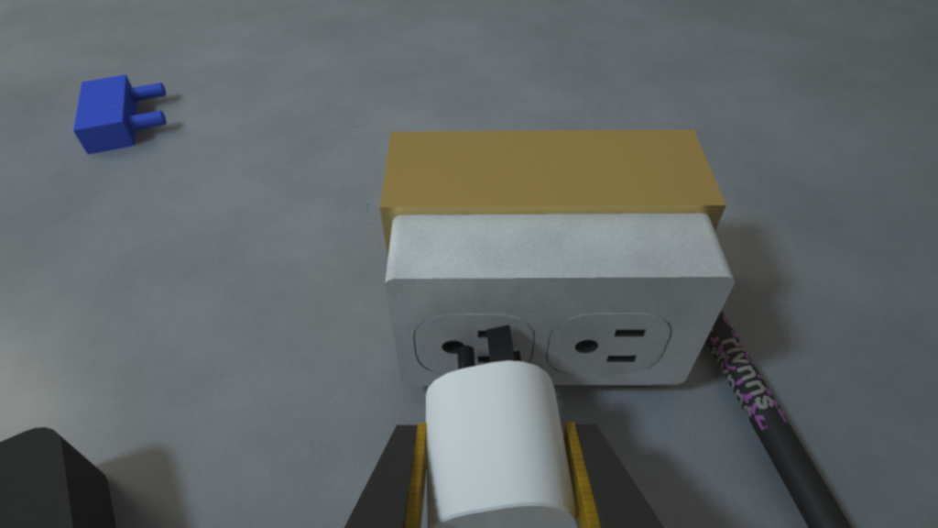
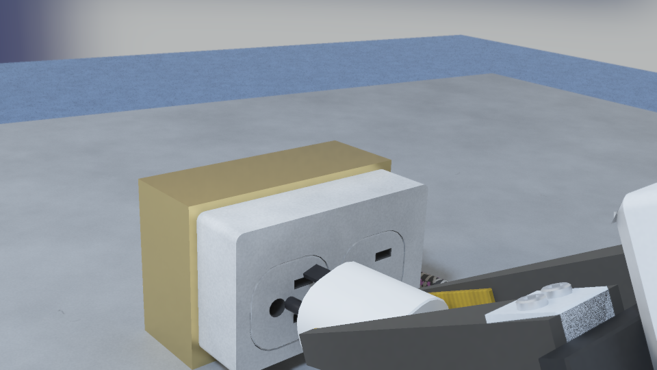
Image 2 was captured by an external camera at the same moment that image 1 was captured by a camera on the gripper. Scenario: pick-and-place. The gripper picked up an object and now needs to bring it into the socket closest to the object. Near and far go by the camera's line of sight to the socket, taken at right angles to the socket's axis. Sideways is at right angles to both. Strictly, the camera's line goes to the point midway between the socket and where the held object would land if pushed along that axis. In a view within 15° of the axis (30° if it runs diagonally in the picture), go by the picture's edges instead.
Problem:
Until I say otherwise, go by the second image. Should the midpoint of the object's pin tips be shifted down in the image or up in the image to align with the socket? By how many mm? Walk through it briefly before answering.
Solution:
Leading end at (301, 293), socket at (291, 302)
Gap along the axis ≈ 1.3 mm
Pushed straight in, it lands at (299, 291)
Its miss has a component of 13.6 px up in the image
Scale that way ≈ 3.01 px/mm
Offset = 13.6 / 3.01 = 4.5 mm
Final answer: down, 4.5 mm
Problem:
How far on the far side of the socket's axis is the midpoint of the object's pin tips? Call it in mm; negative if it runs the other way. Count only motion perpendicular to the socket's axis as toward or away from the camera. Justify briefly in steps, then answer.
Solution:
The second image: leading end at (301, 293), socket at (291, 302)
The first image: leading end at (485, 344), socket at (474, 347)
Let g be the gap along the axis, d the offset away from the second image's camera, and s the offset downward in the second image
s ≈ -4.5 mm
In the second image it looks 1.3 mm out along the axis: 0.72 g + 0.69 d + 0.01 s = 1.3
In the first image it looks 3.2 mm across the axis (right is positive): 0.77 d - 0.64 s = 3.2
Solving: g = 1.5 mm, d = 0.4 mm
Final answer: 0.4
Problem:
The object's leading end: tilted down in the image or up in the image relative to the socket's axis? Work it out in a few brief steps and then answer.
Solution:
Leading end at (301, 293)
20 mm back along its center line: (344, 314)
If it were straight, that would be at (341, 316)
The difference has a component of 3.3 px up in the image
At about 3.19 px/mm, that's 3.3 / 3.19 = 1.0 mm
Its back end leans asin(1.0 / 20) = 3° that way, so its leading end points down in the image
Final answer: down
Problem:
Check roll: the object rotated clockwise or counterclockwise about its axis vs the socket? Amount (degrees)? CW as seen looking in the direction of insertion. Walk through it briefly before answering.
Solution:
Across its leading end, its midline runs from (283, 306) to (318, 280)
Matched to the socket, that would run from (283, 300) to (319, 286)
So it's rolled about 15° counterclockwise
Final answer: counterclockwise, 15 degrees
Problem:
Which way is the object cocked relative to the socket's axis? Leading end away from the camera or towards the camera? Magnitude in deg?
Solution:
towards, 2 degrees
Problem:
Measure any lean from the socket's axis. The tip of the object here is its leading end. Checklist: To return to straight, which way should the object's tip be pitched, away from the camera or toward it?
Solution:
The tip should be pitched 2° away from the camera.
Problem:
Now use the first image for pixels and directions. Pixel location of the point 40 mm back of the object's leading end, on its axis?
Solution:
(499, 486)
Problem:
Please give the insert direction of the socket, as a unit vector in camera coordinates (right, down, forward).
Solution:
[0.00, -0.74, 0.67]
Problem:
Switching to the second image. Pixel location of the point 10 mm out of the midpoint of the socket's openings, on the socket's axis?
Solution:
(310, 314)
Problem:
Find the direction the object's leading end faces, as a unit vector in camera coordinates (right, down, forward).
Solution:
[-0.70, -0.24, 0.68]
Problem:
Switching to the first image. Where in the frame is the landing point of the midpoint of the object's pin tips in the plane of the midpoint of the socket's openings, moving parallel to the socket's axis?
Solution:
(485, 340)
